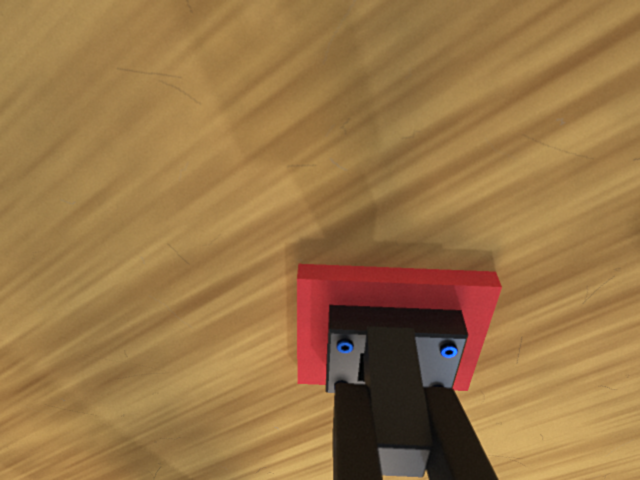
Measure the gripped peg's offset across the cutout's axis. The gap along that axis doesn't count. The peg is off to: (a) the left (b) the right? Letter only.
b
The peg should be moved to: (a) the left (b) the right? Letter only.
a
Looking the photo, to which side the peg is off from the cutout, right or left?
Right
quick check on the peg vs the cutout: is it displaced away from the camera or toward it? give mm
toward the camera, 17 mm
